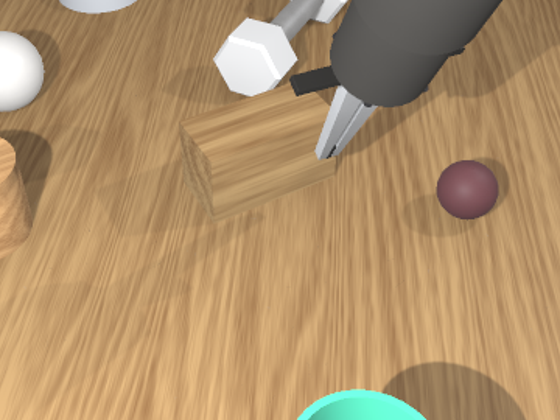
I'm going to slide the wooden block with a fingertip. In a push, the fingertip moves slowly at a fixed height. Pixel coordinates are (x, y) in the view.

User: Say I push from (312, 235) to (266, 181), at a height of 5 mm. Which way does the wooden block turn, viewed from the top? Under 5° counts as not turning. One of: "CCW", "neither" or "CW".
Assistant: neither
